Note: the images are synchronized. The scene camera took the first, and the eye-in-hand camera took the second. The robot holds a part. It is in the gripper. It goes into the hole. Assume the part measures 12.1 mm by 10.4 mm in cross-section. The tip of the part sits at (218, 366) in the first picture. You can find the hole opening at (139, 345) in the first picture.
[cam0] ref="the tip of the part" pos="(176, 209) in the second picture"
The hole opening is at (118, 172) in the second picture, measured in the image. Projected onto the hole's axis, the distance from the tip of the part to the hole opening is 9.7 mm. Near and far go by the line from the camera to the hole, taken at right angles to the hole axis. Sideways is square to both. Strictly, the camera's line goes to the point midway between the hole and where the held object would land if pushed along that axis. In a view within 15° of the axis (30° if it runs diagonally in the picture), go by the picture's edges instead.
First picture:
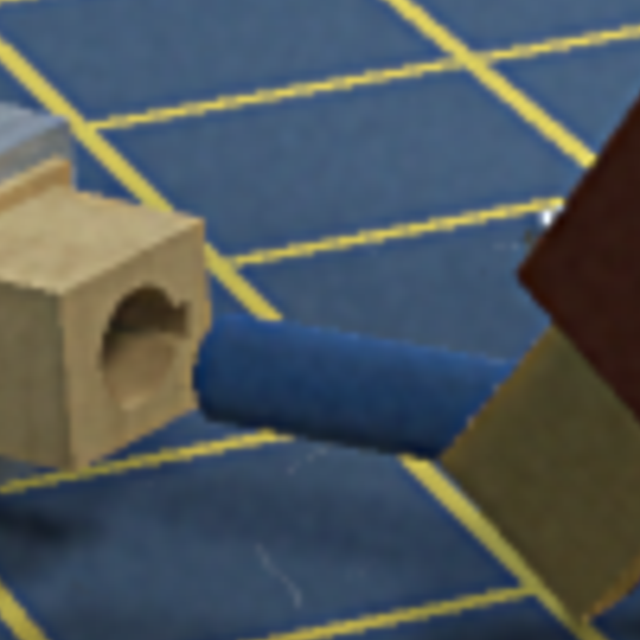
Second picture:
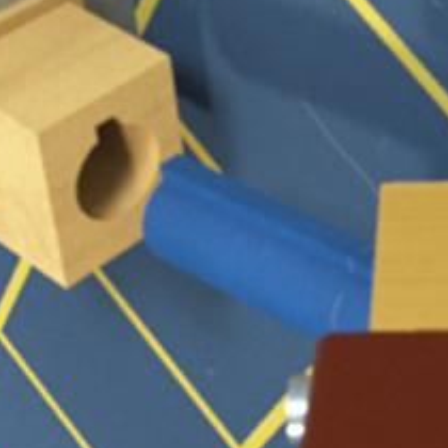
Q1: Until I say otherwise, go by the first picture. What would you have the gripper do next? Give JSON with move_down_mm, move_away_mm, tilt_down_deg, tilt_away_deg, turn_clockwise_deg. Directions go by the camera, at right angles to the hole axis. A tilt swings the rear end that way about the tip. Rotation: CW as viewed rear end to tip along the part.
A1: {"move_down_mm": -0.2, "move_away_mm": 0.2, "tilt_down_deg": 3, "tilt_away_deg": -5, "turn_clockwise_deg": 0}
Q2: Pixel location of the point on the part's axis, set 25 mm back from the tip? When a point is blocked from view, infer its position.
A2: (450, 408)
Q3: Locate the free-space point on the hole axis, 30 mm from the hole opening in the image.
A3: (394, 407)
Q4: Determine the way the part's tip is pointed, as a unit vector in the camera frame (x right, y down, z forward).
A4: [-0.88, -0.15, 0.46]
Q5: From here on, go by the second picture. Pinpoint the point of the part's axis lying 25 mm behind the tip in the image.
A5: (339, 292)
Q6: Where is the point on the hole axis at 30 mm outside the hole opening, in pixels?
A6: (308, 290)
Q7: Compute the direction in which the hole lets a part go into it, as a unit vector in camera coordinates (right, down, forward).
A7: [-0.76, -0.32, 0.57]
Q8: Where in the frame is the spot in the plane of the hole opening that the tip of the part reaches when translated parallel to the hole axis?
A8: (119, 173)
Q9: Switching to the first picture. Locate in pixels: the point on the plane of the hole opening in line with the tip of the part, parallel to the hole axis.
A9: (137, 347)
